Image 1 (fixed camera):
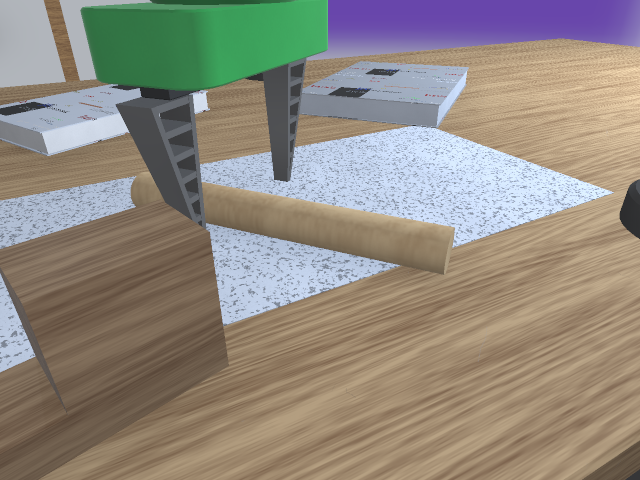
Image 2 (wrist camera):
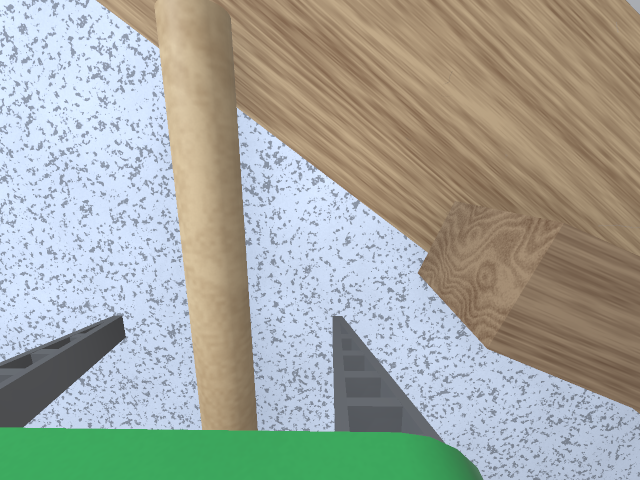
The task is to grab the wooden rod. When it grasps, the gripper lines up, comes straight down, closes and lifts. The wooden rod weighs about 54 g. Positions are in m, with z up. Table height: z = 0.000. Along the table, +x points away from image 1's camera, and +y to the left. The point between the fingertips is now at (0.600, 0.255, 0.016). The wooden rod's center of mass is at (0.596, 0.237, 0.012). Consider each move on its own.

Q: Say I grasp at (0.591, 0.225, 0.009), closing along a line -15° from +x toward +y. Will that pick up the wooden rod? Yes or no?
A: Yes

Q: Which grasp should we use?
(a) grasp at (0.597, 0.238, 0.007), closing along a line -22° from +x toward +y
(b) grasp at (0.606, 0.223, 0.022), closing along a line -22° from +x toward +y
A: (a)

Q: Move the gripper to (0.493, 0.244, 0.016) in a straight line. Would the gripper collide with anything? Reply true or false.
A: true

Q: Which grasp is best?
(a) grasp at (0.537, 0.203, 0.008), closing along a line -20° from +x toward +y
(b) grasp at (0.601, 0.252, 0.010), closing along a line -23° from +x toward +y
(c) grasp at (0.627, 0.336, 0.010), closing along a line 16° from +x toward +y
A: (b)

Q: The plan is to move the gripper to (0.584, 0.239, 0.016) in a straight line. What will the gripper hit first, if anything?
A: Nothing

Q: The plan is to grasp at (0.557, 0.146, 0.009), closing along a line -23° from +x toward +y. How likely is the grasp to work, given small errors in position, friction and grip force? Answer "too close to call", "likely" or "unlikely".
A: too close to call
